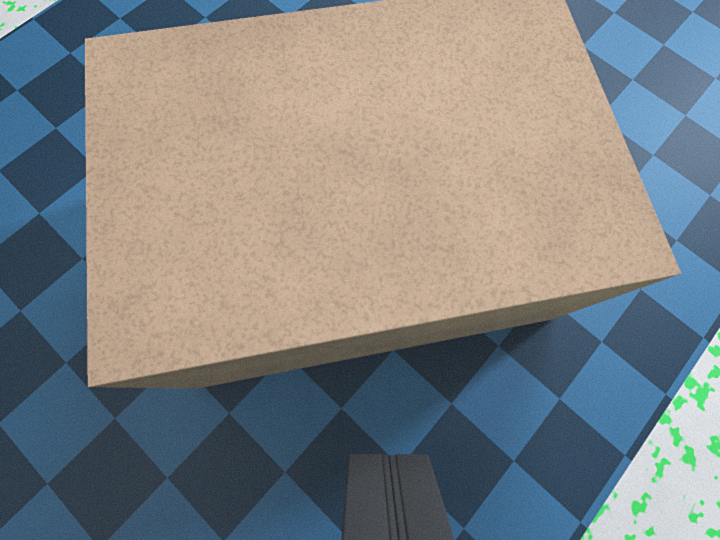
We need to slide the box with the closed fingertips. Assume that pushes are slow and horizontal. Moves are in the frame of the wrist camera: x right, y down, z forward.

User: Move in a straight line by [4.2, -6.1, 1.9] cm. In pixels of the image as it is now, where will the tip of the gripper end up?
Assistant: [520, 253]

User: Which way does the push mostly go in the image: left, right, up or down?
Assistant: up

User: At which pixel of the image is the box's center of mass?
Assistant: [358, 202]

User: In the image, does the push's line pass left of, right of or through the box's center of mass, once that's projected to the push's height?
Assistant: Right of it

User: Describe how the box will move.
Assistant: It slides, and turns counterclockwise by about 20° (seen from above).
